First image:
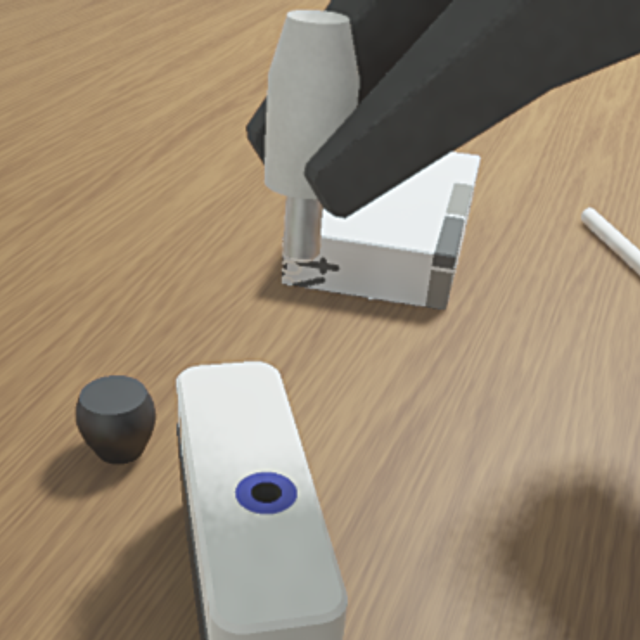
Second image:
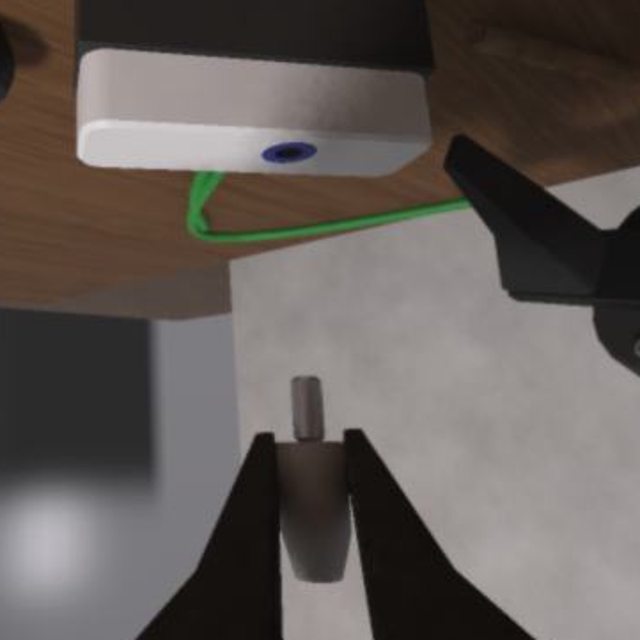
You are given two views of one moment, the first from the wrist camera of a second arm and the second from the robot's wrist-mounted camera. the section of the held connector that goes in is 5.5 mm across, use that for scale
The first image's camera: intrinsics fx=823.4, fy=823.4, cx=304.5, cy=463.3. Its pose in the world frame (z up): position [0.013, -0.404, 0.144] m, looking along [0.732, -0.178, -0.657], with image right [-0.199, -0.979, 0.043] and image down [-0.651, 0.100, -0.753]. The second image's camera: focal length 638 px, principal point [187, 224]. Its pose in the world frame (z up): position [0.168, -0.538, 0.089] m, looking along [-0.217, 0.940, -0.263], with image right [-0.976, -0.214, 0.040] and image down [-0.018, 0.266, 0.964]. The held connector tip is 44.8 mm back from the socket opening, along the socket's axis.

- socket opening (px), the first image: [266, 492]
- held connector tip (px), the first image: [301, 256]
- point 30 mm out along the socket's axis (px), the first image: [268, 353]
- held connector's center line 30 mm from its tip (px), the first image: [316, 33]
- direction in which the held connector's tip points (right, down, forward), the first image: [-0.07, 0.78, 0.62]
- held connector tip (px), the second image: [305, 376]
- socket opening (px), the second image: [289, 153]
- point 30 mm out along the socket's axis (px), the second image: [301, 298]
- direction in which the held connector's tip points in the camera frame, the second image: [-0.01, -0.95, 0.30]
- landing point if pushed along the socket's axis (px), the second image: [285, 142]
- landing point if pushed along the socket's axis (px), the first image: [291, 479]
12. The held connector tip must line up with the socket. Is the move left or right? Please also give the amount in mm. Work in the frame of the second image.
right, 0.5 mm
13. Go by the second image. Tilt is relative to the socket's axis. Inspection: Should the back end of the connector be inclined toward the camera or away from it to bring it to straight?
The back end should be inclined 3° away from the camera.
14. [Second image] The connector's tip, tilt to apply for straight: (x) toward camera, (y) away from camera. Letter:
x
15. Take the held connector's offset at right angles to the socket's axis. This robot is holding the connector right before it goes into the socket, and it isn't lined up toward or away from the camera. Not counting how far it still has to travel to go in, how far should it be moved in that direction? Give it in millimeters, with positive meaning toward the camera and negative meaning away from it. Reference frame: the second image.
-5.8 mm
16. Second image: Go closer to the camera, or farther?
Farther.
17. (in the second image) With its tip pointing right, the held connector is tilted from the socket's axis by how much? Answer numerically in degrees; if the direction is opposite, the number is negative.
1
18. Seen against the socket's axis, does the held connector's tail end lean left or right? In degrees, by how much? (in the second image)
left, 1°
